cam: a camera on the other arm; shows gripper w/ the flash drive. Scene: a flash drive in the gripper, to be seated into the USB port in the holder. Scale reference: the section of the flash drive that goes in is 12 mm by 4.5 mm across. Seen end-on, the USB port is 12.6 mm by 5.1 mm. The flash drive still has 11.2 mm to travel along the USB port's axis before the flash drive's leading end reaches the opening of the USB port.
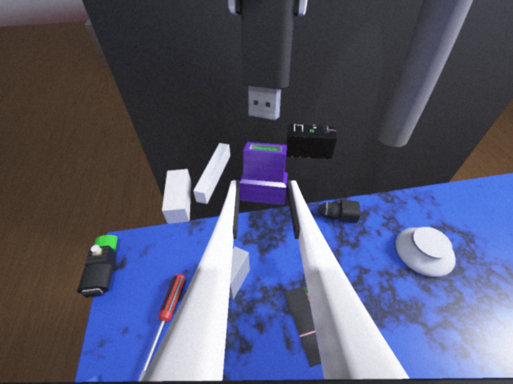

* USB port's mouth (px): [265, 147]
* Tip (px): [263, 116]
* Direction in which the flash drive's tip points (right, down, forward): [-0.02, 0.85, 0.53]
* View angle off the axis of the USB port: 66.9°
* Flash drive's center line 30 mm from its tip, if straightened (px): [267, 31]
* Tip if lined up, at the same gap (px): [266, 121]
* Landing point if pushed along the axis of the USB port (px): [262, 142]
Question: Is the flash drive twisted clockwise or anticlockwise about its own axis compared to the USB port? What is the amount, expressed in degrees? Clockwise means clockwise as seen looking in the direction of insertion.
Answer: Clockwise, 18.9°
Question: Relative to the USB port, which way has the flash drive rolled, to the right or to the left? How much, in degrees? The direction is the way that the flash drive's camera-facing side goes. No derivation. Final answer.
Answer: Left, 18.9°
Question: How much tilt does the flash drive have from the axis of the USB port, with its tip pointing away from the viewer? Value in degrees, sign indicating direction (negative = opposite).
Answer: 0.0
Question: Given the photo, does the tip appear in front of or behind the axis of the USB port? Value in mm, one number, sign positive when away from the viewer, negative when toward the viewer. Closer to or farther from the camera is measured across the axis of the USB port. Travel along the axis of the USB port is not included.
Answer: 6
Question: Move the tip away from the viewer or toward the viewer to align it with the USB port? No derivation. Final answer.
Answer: Toward
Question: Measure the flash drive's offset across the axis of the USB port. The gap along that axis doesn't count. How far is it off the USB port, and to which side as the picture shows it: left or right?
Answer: 1 mm to the left
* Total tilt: 0.4°
